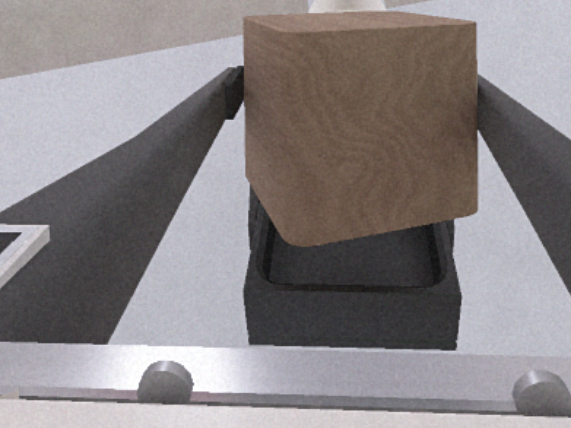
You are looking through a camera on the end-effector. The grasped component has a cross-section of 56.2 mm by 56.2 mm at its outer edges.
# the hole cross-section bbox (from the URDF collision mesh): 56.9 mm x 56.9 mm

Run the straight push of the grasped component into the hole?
Not yet. Tilt the grasped component's tail end 22° closer to the camera, pivoting on its leading end. Twist it 23° clockwise, as seen from its tail end. Move the grasped component 0.7 mm left and 19.2 mm farther from the camera. Then push it straight in.
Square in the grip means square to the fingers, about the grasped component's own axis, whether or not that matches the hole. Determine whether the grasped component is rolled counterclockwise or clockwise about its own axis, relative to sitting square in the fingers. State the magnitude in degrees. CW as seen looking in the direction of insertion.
23° counterclockwise
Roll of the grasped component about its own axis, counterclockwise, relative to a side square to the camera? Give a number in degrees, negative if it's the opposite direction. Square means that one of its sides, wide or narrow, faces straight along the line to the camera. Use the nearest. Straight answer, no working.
23
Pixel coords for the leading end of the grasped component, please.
(352, 189)
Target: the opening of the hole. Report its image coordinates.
(350, 208)
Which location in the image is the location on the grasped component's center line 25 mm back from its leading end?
(351, 107)
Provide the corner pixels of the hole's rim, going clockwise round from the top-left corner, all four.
(279, 153), (420, 154), (444, 282), (258, 278)
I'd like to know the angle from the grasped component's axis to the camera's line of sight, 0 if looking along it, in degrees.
68
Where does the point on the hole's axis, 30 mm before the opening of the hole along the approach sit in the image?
(349, 139)
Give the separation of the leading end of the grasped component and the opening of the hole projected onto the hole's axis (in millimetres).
27.1
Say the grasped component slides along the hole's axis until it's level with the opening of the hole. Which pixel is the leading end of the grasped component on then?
(352, 254)
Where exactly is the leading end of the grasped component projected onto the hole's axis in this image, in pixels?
(349, 146)
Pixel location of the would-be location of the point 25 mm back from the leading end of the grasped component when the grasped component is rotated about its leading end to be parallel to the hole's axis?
(351, 121)
